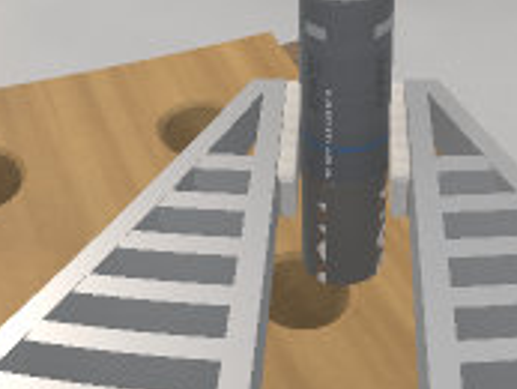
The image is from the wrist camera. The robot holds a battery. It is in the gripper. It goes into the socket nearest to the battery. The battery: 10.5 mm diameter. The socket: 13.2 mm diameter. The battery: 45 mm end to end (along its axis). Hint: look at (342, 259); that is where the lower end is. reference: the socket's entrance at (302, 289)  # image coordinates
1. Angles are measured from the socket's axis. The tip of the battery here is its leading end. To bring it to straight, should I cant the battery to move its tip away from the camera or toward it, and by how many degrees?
Tip away from the camera, 4°
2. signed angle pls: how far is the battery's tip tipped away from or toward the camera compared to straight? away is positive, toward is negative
-4°
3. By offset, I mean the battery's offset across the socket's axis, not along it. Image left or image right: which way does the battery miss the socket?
Image right
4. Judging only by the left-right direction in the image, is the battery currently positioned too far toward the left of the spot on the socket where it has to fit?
No
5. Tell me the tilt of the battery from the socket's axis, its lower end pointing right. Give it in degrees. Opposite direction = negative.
4
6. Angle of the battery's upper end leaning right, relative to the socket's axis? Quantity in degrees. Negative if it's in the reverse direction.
-4
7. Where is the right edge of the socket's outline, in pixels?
(351, 293)
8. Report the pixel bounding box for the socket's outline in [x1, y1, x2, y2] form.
[254, 254, 351, 326]
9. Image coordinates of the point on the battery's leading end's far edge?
(344, 233)
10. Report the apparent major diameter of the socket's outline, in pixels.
97 px
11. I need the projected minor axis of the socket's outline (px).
71 px
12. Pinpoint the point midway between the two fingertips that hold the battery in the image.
(345, 99)
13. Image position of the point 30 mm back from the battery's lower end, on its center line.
(345, 81)
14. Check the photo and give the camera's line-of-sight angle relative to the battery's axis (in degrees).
44°
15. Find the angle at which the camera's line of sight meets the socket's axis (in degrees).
38°
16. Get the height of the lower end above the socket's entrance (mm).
8.6 mm
